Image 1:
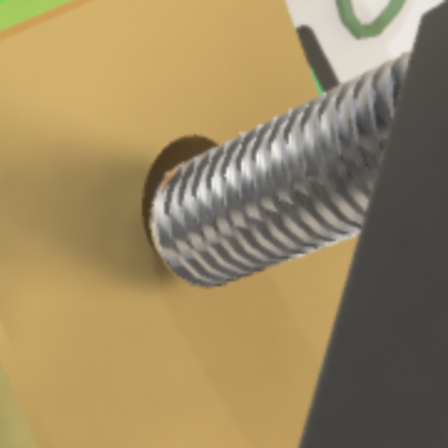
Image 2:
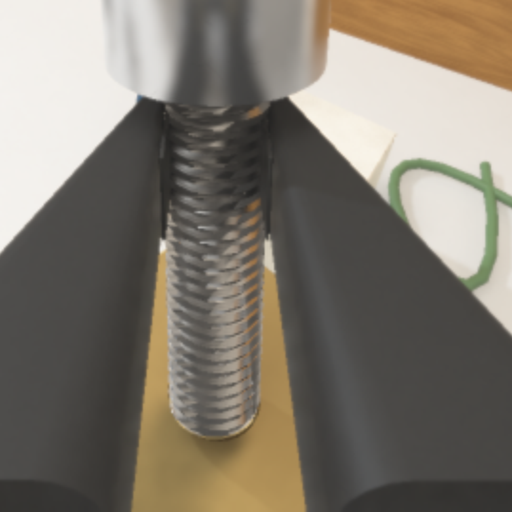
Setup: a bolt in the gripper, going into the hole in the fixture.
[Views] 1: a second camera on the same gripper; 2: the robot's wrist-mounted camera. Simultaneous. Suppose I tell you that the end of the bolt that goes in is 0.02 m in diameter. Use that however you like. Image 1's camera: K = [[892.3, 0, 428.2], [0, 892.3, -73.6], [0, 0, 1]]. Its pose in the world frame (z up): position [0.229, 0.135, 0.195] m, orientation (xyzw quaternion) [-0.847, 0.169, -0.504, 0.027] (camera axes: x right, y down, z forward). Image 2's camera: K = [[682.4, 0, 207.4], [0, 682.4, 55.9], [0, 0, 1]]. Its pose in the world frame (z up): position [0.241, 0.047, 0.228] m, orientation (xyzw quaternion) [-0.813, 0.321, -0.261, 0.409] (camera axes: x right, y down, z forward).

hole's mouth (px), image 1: (194, 202)
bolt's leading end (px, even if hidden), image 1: (200, 224)
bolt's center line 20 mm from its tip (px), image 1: (287, 186)
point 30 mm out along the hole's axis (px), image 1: (342, 188)
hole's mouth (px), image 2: (214, 393)
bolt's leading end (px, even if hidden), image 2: (214, 401)
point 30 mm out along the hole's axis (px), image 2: (239, 309)
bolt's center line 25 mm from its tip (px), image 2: (214, 312)
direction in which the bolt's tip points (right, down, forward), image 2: [0.00, 0.92, 0.38]
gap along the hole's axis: 3.6 mm
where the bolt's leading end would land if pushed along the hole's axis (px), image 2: (211, 410)
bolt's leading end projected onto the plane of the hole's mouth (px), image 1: (184, 225)
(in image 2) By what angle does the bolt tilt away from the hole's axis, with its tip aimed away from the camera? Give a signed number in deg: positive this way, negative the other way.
-7
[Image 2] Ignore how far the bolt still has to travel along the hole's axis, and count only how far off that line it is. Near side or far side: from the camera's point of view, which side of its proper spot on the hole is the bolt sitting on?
Near side
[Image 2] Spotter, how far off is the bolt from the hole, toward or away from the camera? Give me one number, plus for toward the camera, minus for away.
+4.0 mm
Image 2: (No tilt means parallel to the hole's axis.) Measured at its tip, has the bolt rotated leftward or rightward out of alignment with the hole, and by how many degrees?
Rightward, 12°
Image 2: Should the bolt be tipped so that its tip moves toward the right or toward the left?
Its tip should move toward the left.
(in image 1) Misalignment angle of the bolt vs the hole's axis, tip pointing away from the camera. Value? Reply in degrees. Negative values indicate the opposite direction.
5
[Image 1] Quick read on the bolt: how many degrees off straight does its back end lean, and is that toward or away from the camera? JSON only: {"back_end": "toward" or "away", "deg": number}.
{"back_end": "toward", "deg": 5}
